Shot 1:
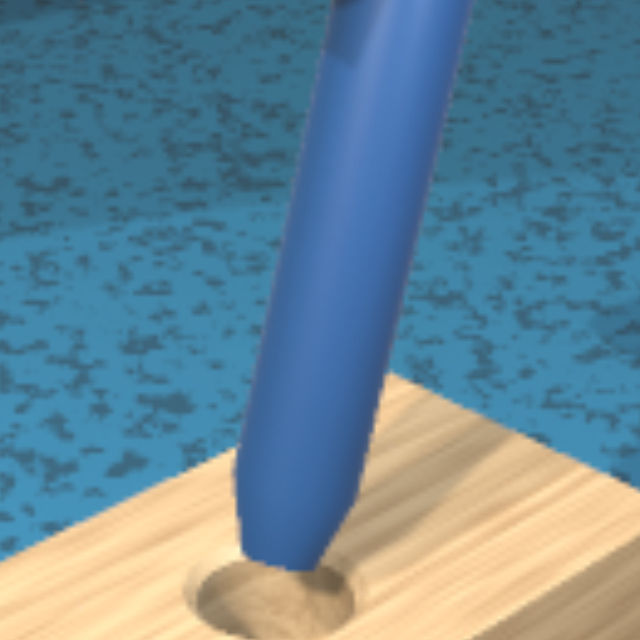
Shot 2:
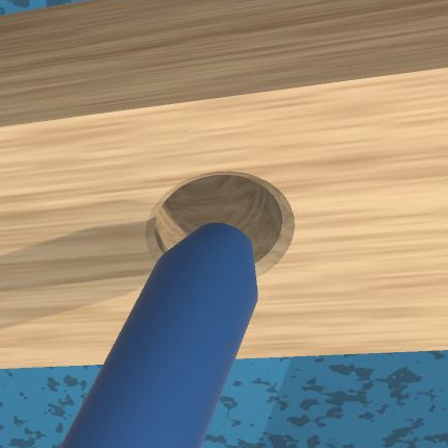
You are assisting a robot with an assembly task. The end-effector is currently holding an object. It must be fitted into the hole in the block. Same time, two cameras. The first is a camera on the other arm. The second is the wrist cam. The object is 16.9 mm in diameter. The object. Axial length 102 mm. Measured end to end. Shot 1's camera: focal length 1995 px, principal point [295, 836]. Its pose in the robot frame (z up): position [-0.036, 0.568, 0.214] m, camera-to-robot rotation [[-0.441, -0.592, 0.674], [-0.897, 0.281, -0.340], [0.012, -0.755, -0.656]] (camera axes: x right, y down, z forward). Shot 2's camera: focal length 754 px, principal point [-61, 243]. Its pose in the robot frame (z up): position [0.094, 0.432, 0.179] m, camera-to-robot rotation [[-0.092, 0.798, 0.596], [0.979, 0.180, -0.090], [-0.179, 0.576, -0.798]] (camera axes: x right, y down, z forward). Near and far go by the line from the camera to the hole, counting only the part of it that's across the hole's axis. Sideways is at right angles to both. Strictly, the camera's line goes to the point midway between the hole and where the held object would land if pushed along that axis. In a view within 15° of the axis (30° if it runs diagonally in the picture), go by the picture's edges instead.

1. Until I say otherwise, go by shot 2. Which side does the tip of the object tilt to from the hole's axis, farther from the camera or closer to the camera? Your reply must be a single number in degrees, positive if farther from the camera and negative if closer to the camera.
-2
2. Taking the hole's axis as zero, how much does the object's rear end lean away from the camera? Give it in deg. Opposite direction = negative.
2
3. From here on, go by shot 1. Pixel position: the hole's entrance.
[275, 588]
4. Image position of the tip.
[278, 559]
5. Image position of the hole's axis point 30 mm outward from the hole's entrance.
[277, 389]
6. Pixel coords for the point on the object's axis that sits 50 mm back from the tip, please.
[363, 175]
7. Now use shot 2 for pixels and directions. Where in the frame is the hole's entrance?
[218, 232]
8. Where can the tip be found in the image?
[221, 246]
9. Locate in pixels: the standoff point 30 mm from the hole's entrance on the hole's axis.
[241, 347]
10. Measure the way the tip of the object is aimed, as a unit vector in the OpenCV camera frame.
[0.51, -0.63, 0.58]
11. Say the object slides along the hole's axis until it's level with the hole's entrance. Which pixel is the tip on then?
[218, 229]
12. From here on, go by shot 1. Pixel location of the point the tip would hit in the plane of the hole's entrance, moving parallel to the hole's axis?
[278, 590]
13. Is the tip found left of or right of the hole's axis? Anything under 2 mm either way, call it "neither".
neither
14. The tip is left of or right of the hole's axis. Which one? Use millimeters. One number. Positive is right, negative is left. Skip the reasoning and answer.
0.3
